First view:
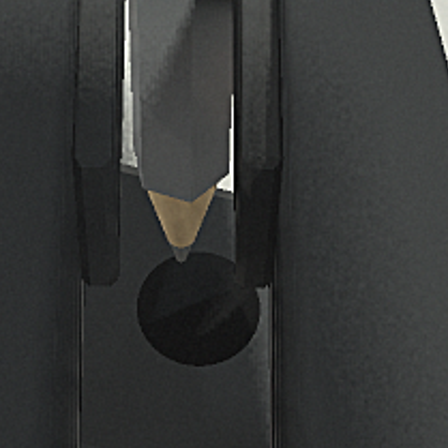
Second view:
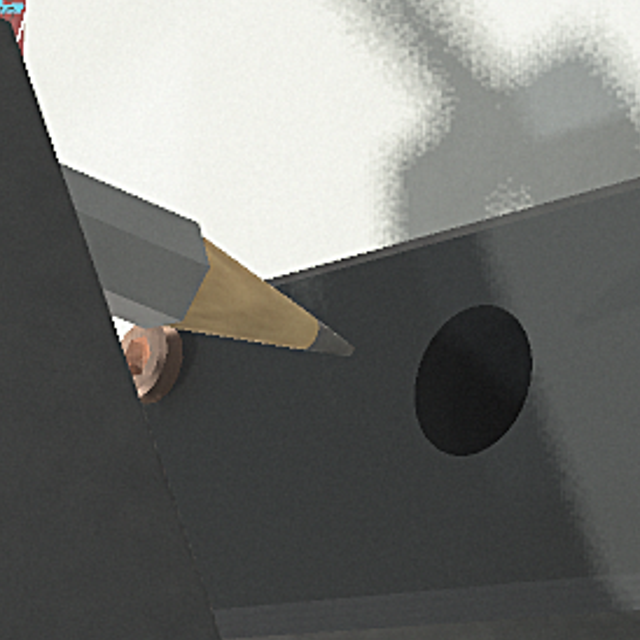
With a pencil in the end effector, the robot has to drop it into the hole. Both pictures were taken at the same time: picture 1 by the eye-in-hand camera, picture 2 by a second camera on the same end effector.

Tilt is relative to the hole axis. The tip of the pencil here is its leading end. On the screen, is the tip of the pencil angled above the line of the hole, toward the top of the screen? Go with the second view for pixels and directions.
No
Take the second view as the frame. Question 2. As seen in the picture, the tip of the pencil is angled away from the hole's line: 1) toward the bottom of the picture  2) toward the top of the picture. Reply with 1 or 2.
1
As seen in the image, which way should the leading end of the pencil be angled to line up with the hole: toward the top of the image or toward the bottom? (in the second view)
top
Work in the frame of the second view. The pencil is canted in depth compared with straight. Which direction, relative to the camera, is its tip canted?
Toward the camera
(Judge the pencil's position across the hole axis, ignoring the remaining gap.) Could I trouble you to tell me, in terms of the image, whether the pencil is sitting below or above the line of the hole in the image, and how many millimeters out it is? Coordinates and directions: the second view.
Below, 1.0 mm
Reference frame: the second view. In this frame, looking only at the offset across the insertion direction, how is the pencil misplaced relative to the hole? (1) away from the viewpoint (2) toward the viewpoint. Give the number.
1
